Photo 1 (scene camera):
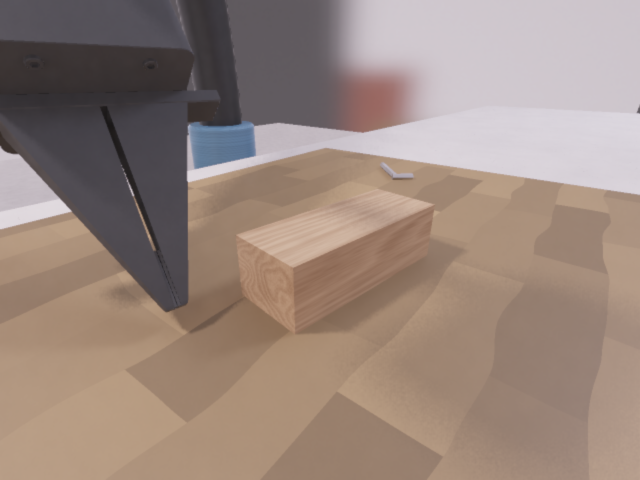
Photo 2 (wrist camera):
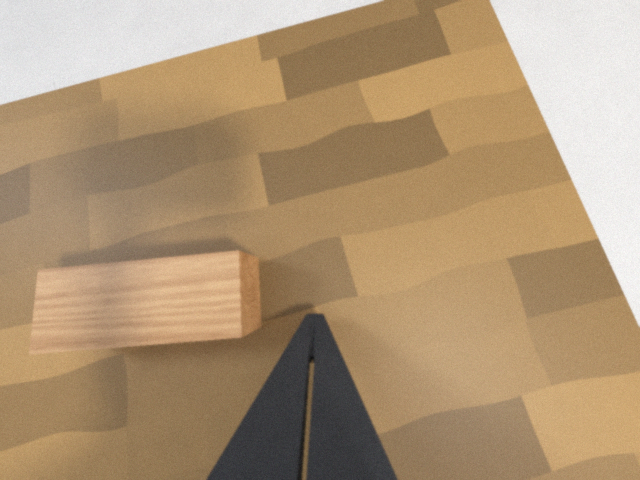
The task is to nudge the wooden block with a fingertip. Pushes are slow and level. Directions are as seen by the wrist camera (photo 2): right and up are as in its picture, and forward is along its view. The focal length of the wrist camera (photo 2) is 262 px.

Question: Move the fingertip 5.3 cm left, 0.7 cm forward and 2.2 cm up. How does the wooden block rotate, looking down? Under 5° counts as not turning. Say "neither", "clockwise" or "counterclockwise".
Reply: counterclockwise

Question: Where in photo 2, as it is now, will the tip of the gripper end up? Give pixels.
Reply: (206, 267)

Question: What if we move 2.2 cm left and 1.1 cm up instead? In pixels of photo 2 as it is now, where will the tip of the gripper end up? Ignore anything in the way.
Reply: (268, 291)
